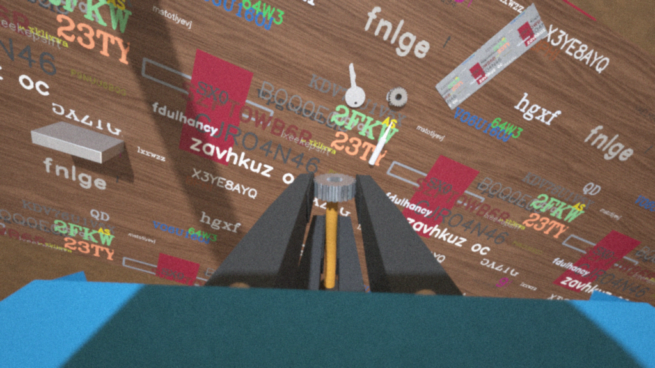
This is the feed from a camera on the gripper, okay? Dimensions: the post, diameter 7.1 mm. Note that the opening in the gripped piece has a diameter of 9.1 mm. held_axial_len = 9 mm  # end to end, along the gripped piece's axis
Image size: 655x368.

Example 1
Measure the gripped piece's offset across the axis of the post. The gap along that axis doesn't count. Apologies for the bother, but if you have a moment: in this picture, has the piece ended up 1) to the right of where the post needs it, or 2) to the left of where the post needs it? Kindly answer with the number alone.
1
